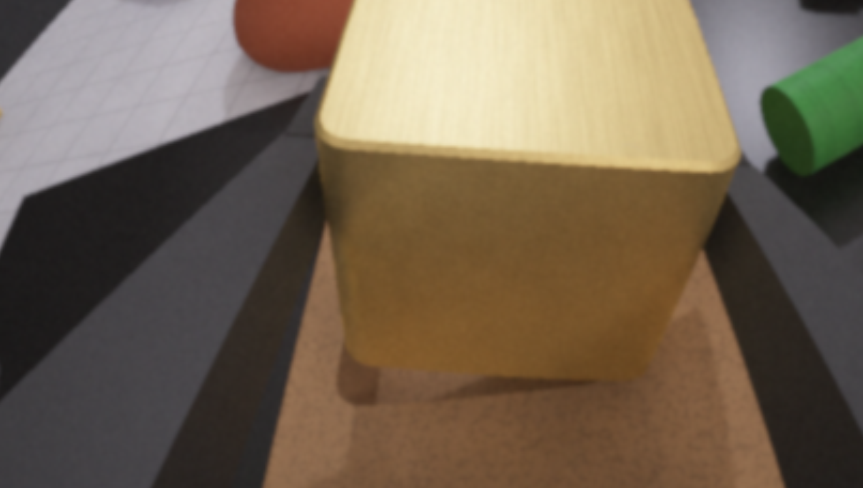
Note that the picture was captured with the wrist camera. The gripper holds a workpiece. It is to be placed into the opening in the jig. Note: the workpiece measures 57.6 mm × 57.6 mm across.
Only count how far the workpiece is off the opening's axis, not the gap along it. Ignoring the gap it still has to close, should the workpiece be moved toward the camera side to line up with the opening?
No
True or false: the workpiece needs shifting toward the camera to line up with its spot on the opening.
False
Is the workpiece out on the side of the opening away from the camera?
No
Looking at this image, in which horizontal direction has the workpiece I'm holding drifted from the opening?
To the right.
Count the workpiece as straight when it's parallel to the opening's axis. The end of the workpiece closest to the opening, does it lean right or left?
It leans left.
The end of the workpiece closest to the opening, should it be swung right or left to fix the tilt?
It should be swung right.
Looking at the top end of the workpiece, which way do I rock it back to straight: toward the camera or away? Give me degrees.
Away from the camera, 8°
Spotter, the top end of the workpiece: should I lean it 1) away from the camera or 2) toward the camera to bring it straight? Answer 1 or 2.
1
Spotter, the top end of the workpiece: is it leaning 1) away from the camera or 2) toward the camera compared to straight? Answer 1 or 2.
2
